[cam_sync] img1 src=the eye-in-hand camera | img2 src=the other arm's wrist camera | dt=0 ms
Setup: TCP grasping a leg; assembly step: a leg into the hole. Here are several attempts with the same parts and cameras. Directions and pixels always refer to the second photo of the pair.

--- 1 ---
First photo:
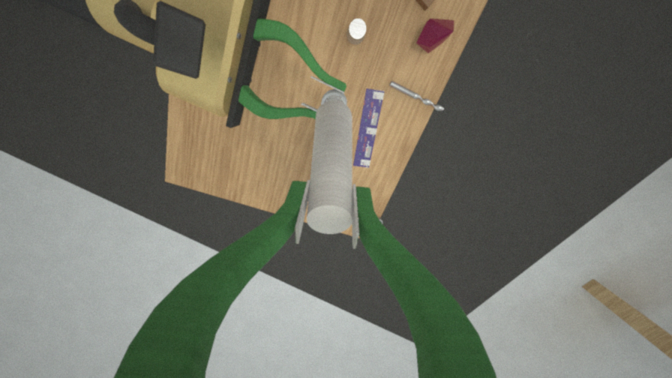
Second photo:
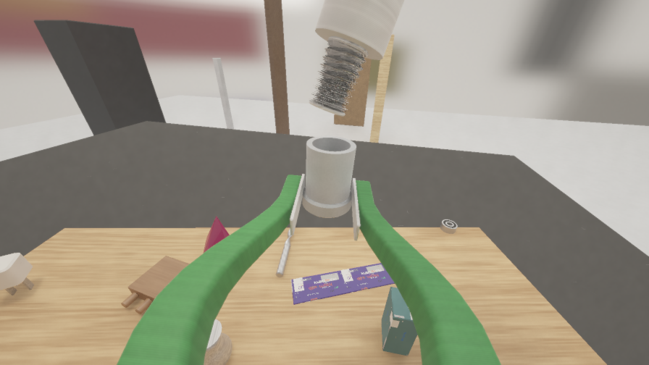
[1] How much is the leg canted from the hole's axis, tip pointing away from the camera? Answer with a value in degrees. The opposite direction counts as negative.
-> -7.4
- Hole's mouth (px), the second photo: (331, 144)
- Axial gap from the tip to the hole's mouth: 14.3 mm

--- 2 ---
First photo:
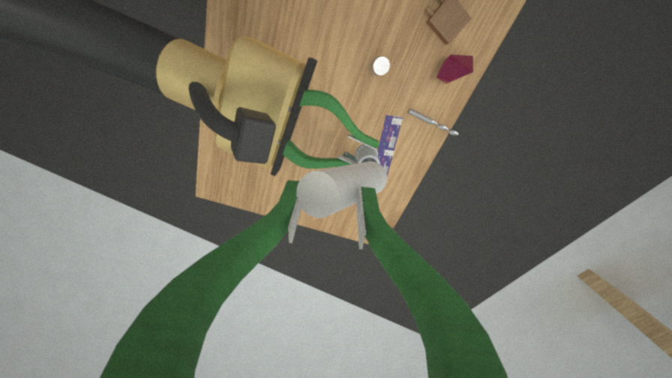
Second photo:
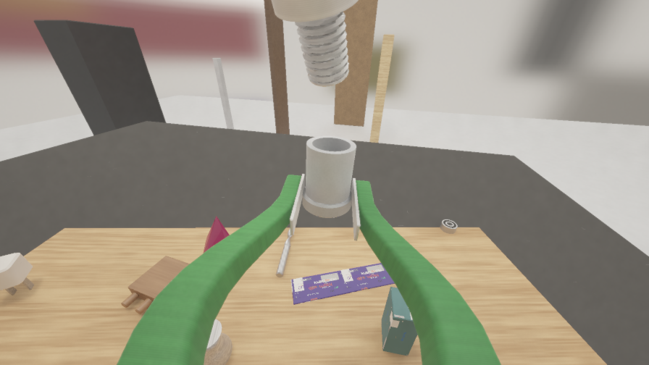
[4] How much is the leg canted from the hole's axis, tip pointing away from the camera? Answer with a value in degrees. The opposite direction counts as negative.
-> 28.2
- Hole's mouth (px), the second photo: (331, 144)
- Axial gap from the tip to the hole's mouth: 26.5 mm

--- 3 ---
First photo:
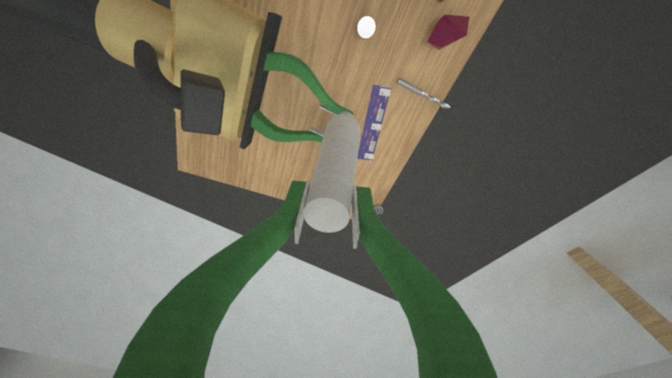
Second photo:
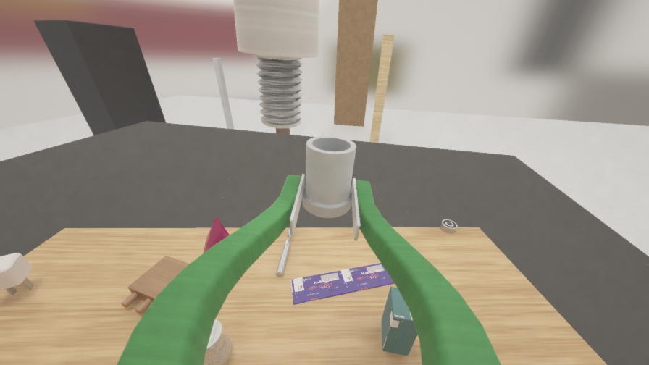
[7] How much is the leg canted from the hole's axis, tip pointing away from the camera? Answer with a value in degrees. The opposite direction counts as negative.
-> 3.6
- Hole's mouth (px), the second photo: (331, 144)
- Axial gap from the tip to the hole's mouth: 9.3 mm

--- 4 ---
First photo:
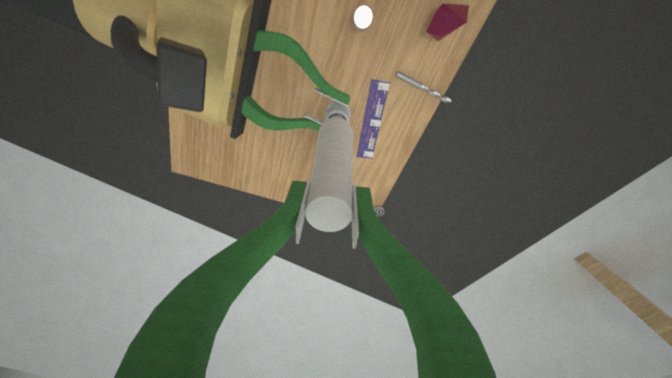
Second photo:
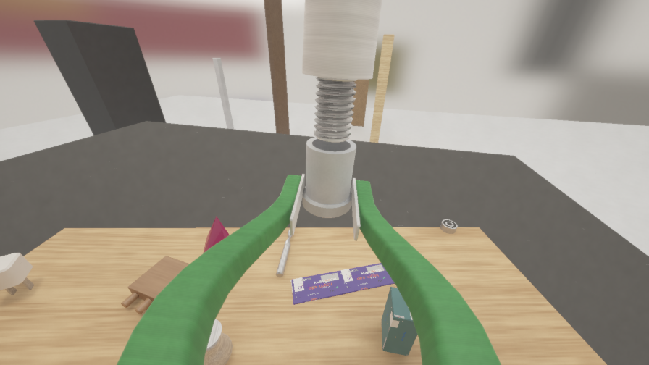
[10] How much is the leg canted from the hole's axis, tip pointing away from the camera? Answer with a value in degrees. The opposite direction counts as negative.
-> 0.0
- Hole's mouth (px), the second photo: (331, 144)
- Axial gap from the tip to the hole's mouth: 3.5 mm

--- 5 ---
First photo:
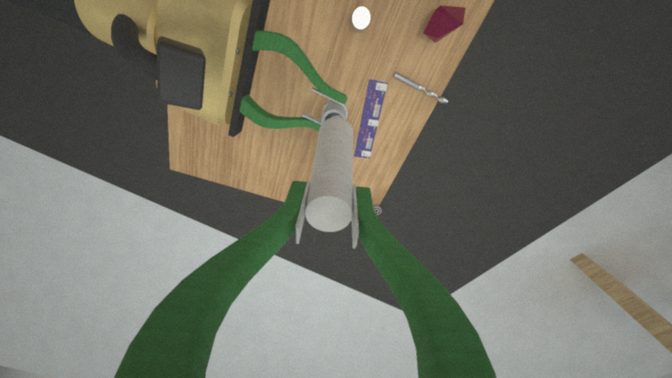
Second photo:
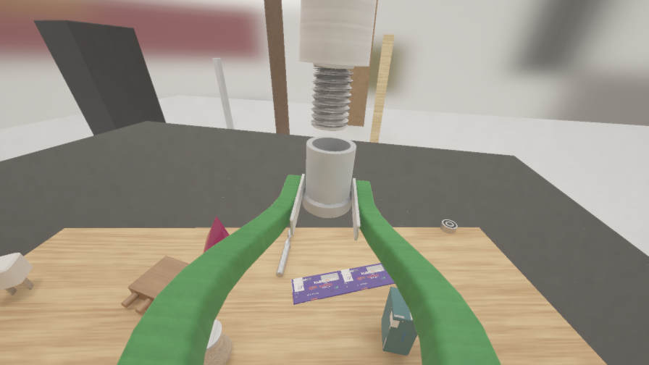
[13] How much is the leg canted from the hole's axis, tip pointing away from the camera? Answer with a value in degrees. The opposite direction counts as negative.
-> 0.0
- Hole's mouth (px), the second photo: (331, 144)
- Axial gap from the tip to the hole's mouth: 7.1 mm
